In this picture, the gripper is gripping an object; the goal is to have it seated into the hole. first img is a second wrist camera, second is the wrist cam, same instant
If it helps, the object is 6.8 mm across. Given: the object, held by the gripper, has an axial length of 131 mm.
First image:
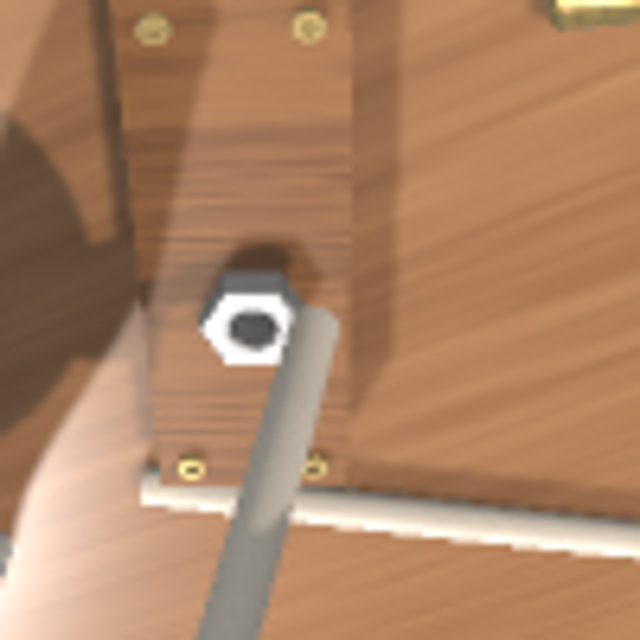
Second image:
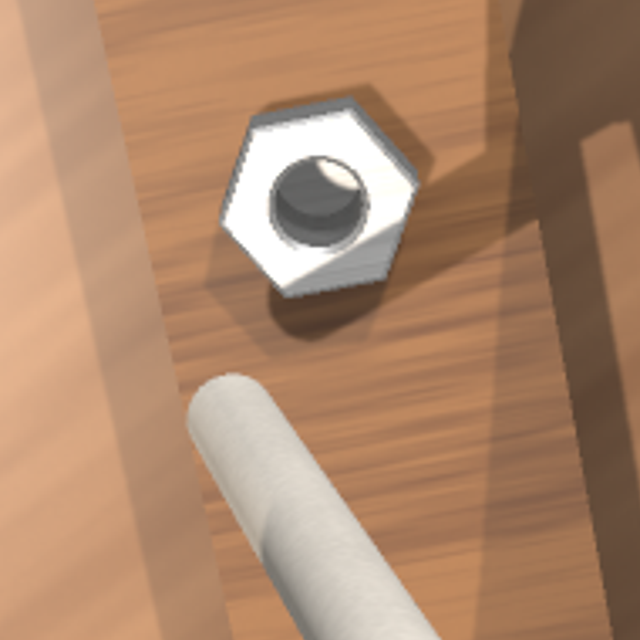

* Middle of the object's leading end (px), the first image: (314, 325)
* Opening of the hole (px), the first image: (253, 330)
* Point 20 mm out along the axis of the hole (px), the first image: (249, 423)
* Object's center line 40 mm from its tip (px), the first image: (253, 548)
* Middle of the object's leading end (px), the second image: (231, 417)
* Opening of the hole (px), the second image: (318, 206)
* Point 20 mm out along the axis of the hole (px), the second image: (318, 272)
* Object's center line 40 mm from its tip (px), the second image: (326, 569)
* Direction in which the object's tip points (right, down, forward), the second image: [-0.15, -0.24, 0.96]
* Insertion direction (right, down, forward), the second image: [0.02, -0.30, 0.95]
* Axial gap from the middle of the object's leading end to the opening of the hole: 13.1 mm
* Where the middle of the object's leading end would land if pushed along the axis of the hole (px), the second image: (235, 367)
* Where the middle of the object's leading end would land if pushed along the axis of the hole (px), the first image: (313, 266)
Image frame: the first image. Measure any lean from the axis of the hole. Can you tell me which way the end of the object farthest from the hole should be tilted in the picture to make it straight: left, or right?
Right
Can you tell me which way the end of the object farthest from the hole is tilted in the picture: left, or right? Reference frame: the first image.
Left
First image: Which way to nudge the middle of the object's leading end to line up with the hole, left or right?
Left
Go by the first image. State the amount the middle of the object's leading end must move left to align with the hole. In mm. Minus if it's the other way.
+8.8
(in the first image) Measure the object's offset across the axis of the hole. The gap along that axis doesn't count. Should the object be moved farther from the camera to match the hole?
Yes
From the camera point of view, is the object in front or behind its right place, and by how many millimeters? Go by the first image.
In front, 12.0 mm
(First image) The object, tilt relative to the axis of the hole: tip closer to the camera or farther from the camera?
Closer
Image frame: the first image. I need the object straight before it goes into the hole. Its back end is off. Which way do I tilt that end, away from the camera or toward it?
Toward the camera.
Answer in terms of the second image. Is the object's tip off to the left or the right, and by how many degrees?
The left, 10°
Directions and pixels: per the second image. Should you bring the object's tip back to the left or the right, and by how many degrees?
The right, 10°
